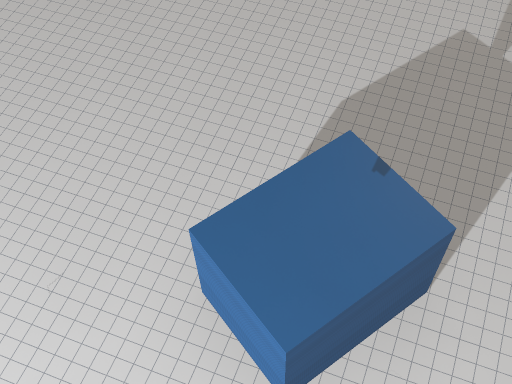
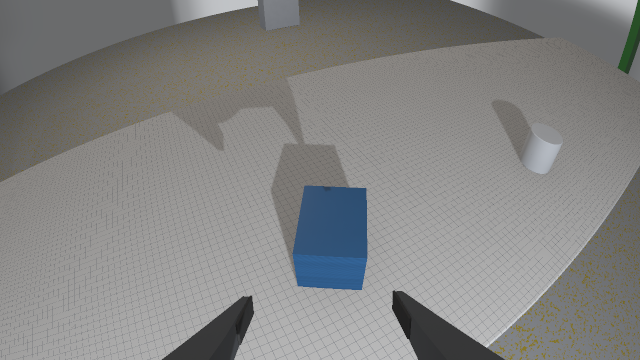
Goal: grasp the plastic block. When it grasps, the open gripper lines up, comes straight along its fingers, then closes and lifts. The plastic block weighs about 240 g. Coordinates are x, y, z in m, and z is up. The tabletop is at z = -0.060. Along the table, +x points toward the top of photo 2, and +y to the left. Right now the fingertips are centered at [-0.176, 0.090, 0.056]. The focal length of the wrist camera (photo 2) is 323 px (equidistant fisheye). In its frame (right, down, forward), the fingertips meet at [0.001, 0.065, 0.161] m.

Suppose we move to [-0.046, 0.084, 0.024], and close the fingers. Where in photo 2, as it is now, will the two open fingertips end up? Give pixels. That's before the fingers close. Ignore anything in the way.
[285, 181] and [371, 178]

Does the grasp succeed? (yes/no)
no
